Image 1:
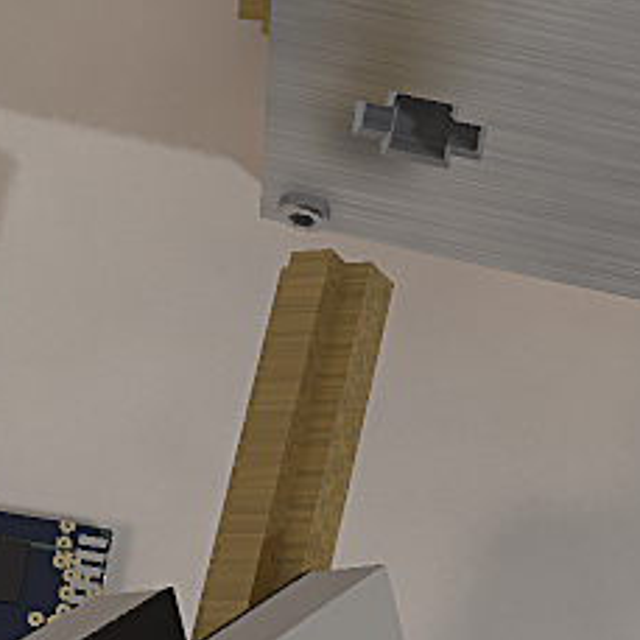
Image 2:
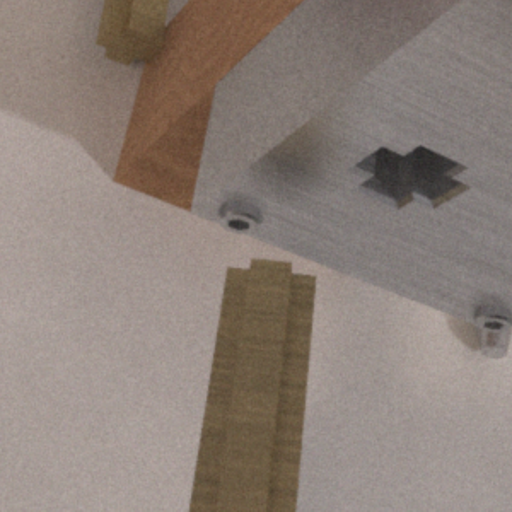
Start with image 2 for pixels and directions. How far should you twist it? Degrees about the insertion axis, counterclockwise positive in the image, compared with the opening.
-32

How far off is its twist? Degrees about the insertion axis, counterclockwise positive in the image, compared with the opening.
+32

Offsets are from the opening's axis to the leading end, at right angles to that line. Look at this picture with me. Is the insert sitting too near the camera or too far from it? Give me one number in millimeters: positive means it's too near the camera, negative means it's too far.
-15.4 mm

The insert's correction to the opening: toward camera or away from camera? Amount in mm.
Toward camera, 15.4 mm.

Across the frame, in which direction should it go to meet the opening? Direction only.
right

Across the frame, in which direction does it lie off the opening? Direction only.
left

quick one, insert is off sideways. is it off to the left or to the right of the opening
to the left
